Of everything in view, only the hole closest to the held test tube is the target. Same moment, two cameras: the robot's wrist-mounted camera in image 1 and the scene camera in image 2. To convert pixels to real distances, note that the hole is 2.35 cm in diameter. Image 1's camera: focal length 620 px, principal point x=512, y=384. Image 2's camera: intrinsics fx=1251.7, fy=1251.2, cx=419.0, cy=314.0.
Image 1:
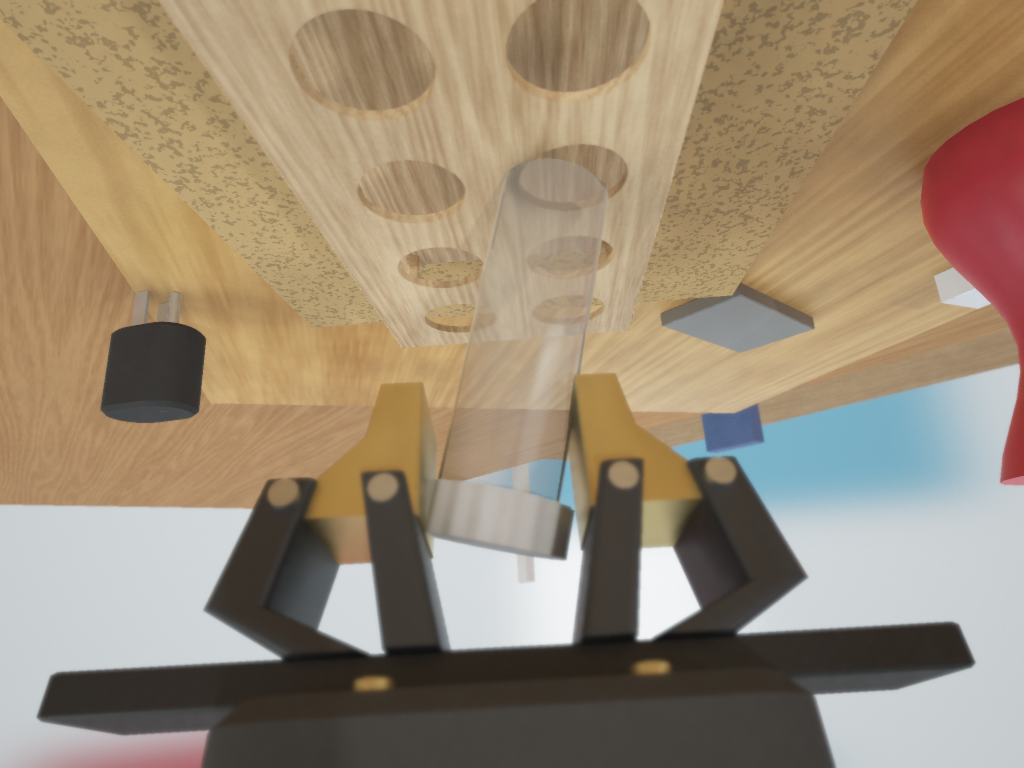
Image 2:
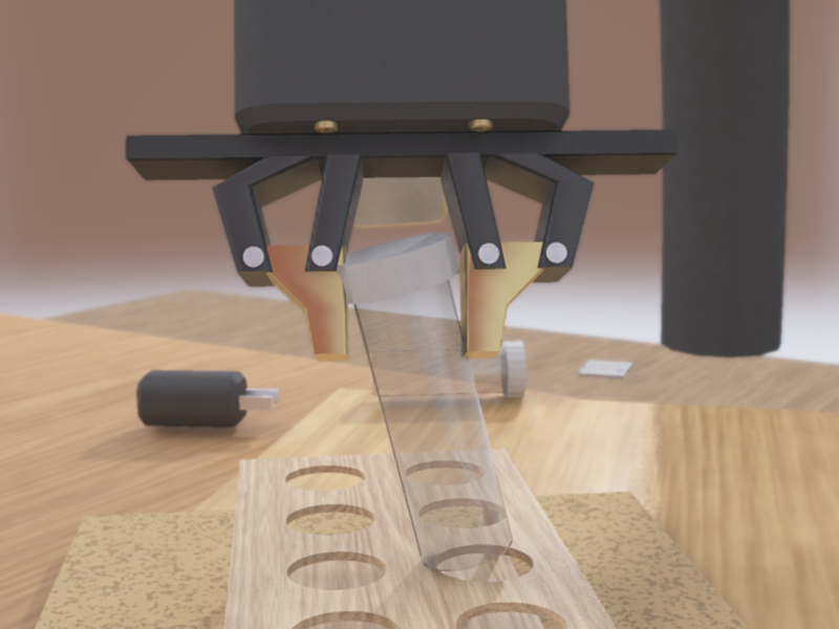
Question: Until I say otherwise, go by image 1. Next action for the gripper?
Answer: Swing the held test tube's back end 13° right and 2° away from the camera, pivoting on its tip. Move the held test tube 3.8 mm right and 0.9 mm away from the camera. Then slide it straight in.
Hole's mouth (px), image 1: x=572, y=180
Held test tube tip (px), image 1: x=555, y=190
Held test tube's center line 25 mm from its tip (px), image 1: x=535, y=295
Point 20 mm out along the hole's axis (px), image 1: x=580, y=263
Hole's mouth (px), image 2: x=484, y=562
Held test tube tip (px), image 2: x=467, y=552
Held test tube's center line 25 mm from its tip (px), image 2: x=442, y=454
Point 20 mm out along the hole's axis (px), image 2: x=484, y=481
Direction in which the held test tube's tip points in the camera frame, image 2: [0.24, 0.95, 0.18]
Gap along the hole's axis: 2.5 mm
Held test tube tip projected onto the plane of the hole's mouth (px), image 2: x=467, y=562
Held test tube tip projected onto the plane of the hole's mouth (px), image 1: x=555, y=180
